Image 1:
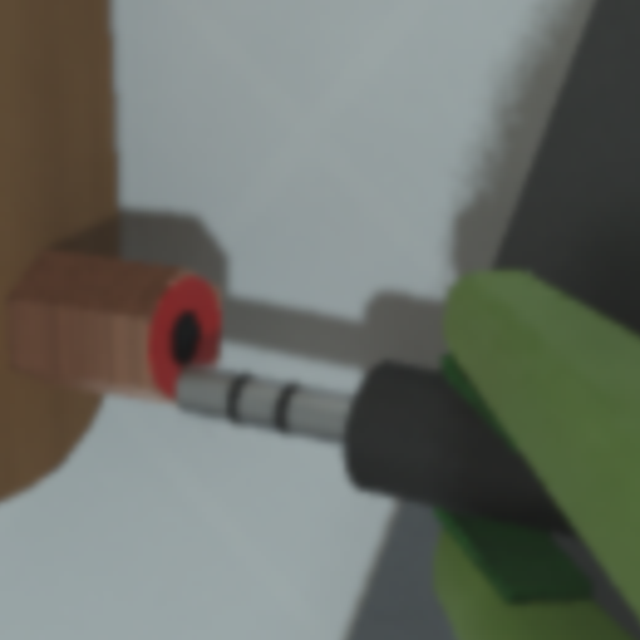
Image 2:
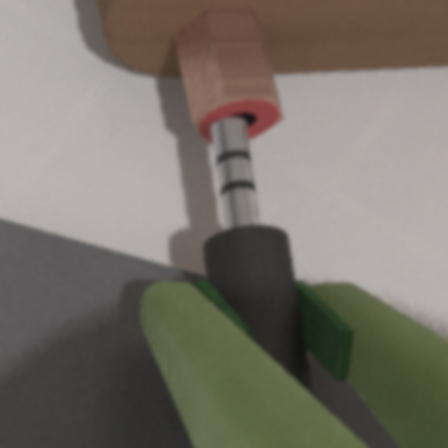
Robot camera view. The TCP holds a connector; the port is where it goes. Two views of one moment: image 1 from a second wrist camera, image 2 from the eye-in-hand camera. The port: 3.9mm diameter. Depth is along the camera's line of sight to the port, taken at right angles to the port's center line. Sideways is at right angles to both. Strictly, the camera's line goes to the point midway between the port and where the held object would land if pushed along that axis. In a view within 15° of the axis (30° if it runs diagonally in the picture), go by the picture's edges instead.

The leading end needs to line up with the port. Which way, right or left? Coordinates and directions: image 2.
right
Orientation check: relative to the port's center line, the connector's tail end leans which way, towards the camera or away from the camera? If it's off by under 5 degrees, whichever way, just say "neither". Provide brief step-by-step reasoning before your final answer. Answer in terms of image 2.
Leading end at (228, 122)
20 mm back along its center line: (253, 297)
If it were straight, that would be at (267, 293)
The difference has a component of 1.8 px away from the camera
At about 4.24 px/mm, that's 1.8 / 4.24 = 0.4 mm
Its tail end leans asin(0.4 / 20) = 1° that way, so its leading end points towards the camera
Final answer: neither
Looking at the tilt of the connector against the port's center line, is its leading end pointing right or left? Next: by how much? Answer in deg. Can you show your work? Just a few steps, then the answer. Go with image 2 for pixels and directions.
Leading end at (228, 122)
20 mm back along its center line: (253, 297)
If it were straight, that would be at (267, 293)
The difference has a component of 14.3 px left
At about 10.57 px/mm, that's 14.3 / 10.57 = 1.4 mm
Its tail end leans asin(1.4 / 20) = 4° that way, so its leading end points right
Final answer: 4 degrees right
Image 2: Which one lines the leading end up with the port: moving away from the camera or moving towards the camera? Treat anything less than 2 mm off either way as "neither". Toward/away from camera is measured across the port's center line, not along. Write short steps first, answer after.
Image 2: leading end at (228, 122), port at (238, 121)
Image 1: leading end at (183, 387), port at (185, 338)
Let g be the gap along the axis, d the offset away from image 2's camera, and s the offset to the right in image 2
s ≈ -1.1 mm
In image 2 it looks -0.2 mm out along the axis: 0.87 g + 0.5 d = -0.2
In image 1 it looks 3.2 mm across the axis (down is positive): -0.66 d - 0.75 s = 3.2
Solving: g = 1.8 mm, d = -3.6 mm
Final answer: away
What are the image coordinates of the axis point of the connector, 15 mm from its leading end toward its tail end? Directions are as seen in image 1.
(391, 429)
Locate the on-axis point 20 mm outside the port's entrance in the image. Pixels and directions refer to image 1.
(455, 378)
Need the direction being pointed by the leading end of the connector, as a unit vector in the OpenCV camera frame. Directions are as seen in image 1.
[-0.72, -0.19, 0.67]
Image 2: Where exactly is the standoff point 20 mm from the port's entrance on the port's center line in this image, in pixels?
(277, 289)
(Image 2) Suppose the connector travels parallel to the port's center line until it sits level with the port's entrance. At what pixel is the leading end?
(224, 106)
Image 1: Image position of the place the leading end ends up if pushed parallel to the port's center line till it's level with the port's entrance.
(159, 383)
